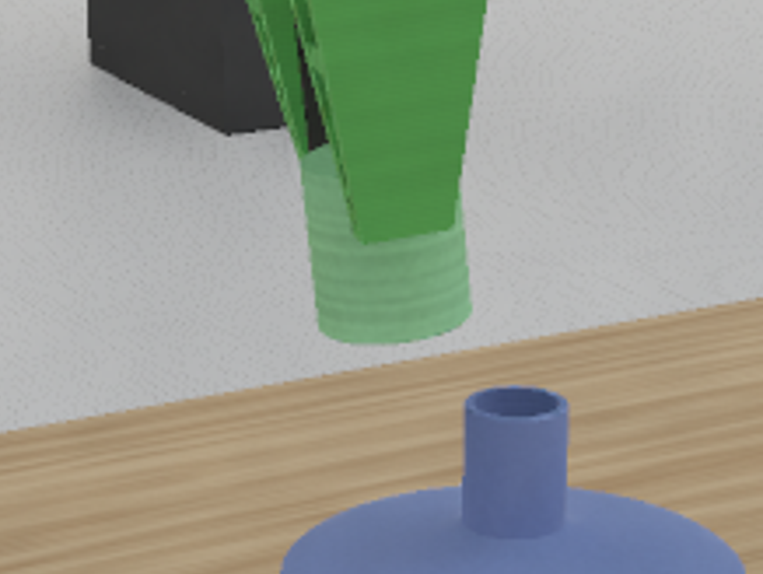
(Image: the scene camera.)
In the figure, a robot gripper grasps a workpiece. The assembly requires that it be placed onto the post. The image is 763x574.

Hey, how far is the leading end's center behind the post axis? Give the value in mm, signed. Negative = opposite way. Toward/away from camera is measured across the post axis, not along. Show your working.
Leading end at (395, 320), post at (516, 402)
Gap along the axis ≈ 9.3 mm
Pushed straight on, it lands at (395, 412)
Its miss has a component of 11.0 px toward the viewer
Scale that way ≈ 3.45 px/mm
Offset = 11.0 / 3.45 = 3.2 mm
Final answer: -3.2
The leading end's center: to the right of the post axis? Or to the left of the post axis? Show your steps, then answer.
Leading end at (395, 320), post at (516, 402)
Gap along the axis ≈ 9.3 mm
Pushed straight on, it lands at (395, 412)
Its miss has a component of 121.3 px to the left
Scale that way ≈ 10.25 px/mm
Offset = 121.3 / 10.25 = 11.8 mm
Final answer: left
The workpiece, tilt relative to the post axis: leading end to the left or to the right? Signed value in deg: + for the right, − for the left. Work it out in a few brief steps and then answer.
Leading end at (395, 320)
10 mm back along its center line: (384, 219)
If it were straight, that would be at (395, 219)
The difference has a component of 10.9 px to the left
At about 10.55 px/mm, that's 10.9 / 10.55 = 1.0 mm
Its back end leans asin(1.0 / 10) = 6° that way, so its leading end points to the right
Final answer: 6
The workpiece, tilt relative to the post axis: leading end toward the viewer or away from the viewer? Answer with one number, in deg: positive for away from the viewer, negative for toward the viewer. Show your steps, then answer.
Leading end at (395, 320)
10 mm back along its center line: (384, 219)
If it were straight, that would be at (395, 219)
The difference has a component of 0.1 px away from the viewer
At about 3.07 px/mm, that's 0.1 / 3.07 = 0.0 mm
Its back end leans asin(0.0 / 10) = 0° that way
Final answer: 0
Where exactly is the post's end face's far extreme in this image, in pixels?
(515, 385)
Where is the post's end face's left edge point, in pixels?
(463, 401)
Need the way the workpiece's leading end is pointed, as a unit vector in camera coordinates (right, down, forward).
[0.10, 0.89, 0.45]
